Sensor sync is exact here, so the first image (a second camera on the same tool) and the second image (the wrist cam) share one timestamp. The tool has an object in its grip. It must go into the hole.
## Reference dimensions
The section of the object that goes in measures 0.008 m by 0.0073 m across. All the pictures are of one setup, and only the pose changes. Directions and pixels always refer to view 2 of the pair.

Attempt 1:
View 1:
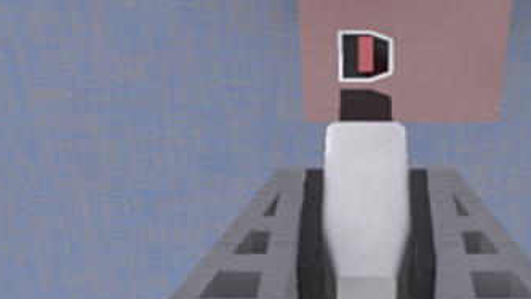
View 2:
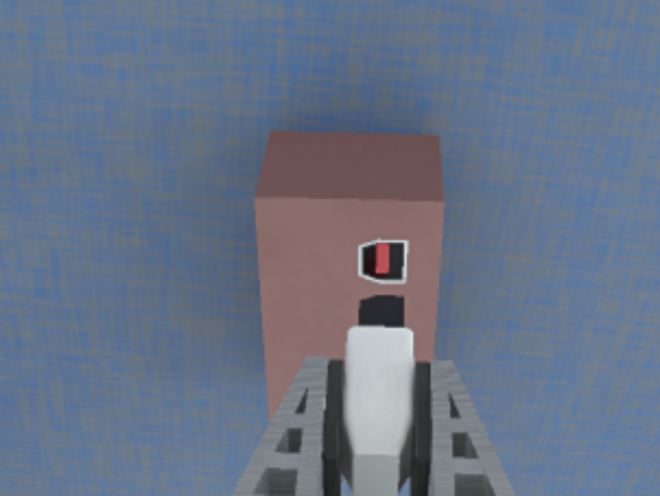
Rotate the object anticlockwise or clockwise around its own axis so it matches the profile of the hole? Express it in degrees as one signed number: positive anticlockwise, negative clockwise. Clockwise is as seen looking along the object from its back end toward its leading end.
0.1

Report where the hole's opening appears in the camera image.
(382, 261)

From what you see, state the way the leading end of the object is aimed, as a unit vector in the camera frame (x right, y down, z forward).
[0.04, -0.65, 0.76]

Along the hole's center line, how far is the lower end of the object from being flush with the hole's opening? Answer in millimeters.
15 mm

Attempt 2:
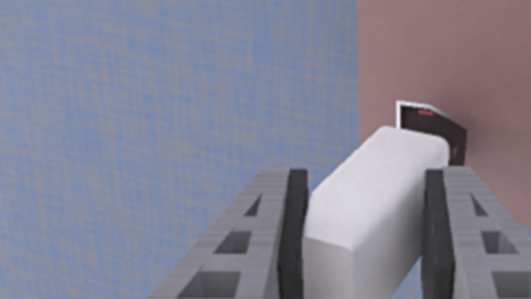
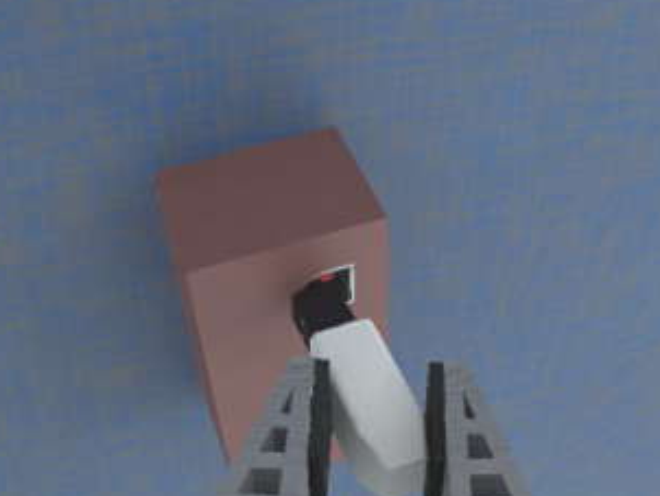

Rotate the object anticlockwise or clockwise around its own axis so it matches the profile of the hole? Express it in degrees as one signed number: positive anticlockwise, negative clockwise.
2.4

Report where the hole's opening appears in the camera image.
(329, 289)

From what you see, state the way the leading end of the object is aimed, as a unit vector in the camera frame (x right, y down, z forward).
[-0.38, -0.72, 0.58]

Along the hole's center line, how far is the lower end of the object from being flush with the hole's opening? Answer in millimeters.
1 mm

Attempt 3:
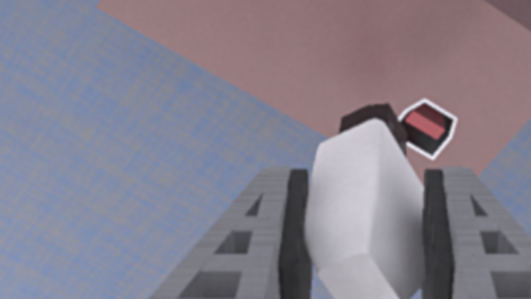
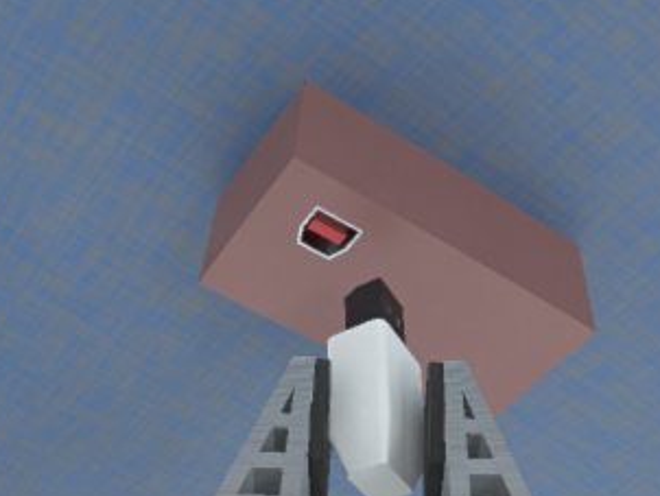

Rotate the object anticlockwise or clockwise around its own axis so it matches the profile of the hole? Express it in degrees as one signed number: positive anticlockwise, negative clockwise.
27.1

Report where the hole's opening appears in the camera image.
(326, 235)

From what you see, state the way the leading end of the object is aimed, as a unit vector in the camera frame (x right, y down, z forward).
[-0.02, -0.74, 0.67]

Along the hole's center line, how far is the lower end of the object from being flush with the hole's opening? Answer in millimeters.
10 mm

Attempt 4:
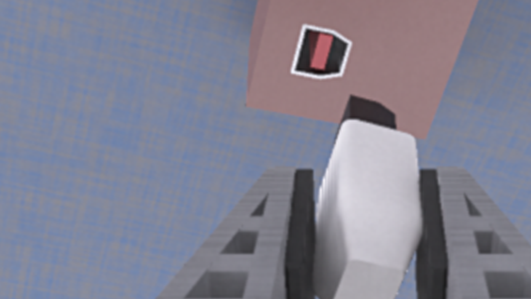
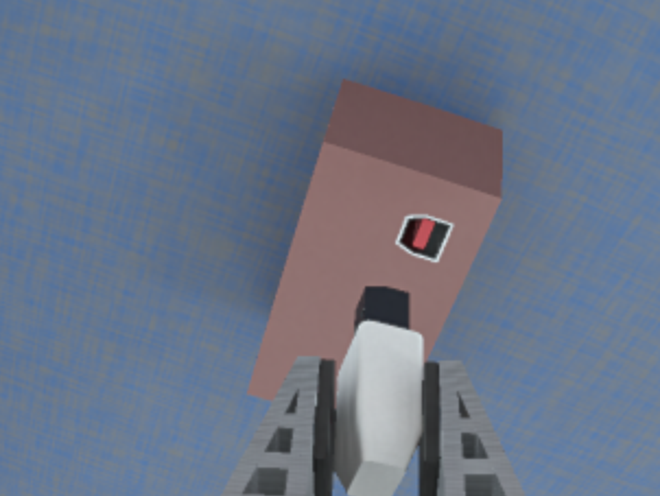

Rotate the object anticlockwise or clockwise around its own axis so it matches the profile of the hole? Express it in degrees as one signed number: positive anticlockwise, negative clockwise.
1.5

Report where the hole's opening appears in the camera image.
(423, 236)

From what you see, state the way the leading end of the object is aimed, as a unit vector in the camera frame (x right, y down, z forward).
[0.04, -0.72, 0.70]

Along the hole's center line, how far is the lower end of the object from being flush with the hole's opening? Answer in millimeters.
21 mm

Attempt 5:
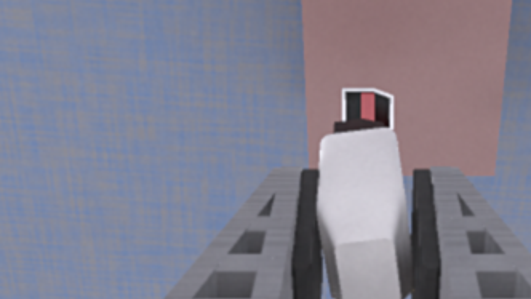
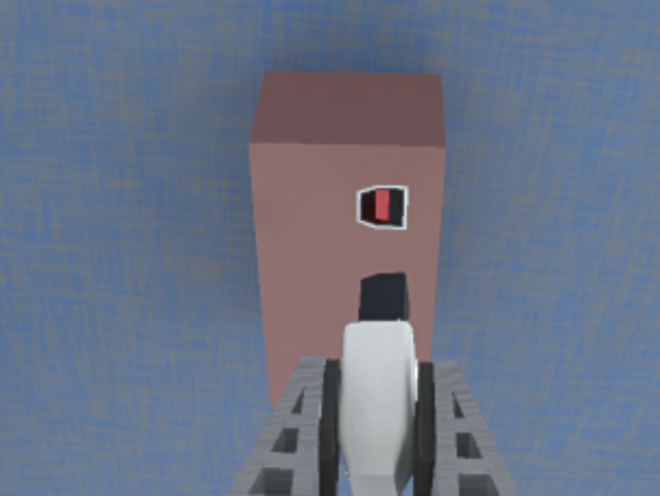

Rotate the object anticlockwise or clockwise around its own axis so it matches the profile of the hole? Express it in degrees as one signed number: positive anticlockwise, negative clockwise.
-7.0

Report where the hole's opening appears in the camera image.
(382, 207)

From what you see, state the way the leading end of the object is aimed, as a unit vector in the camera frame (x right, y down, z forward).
[0.06, -0.81, 0.58]

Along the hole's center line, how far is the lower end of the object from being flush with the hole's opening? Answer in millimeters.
16 mm

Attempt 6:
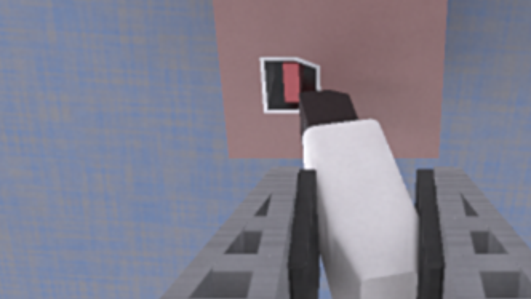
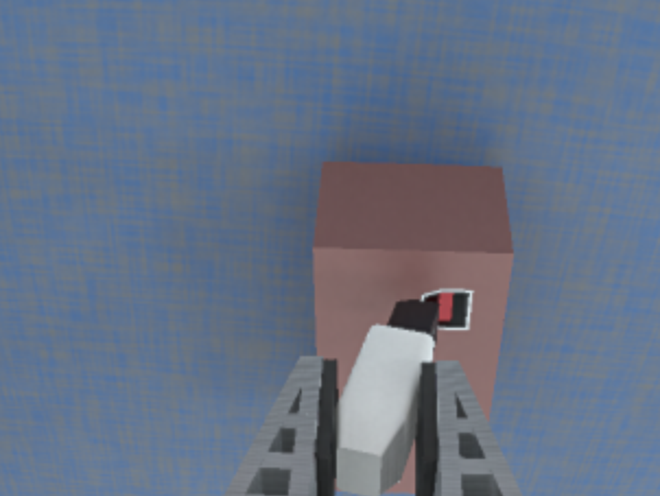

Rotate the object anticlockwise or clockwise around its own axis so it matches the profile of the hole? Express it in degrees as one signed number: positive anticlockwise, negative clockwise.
0.0

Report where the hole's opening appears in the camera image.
(445, 309)

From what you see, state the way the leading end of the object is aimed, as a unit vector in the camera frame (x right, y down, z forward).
[0.27, -0.61, 0.74]

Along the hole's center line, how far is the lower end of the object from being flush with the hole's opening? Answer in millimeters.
4 mm
